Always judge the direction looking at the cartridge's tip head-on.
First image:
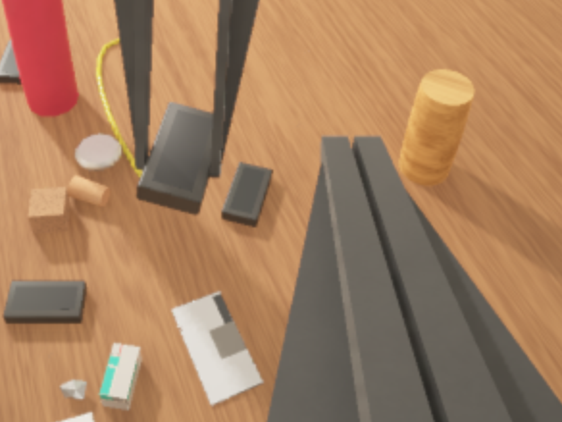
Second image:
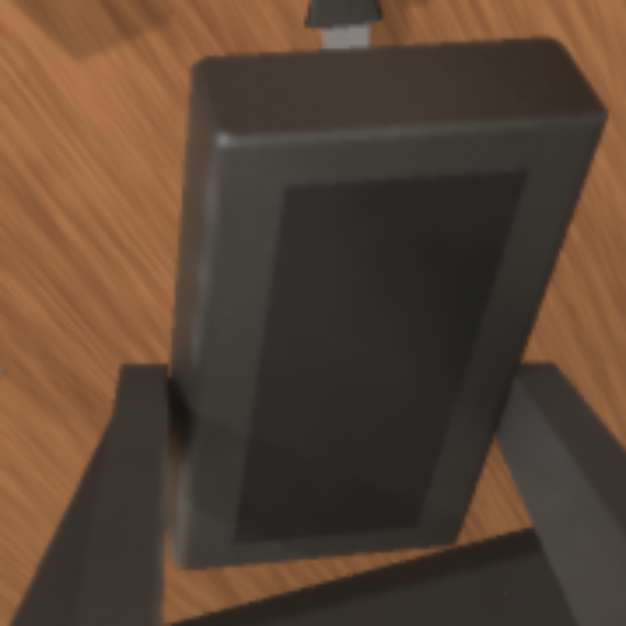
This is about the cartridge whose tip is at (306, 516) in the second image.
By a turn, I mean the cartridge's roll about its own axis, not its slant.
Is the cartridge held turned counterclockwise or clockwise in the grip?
clockwise
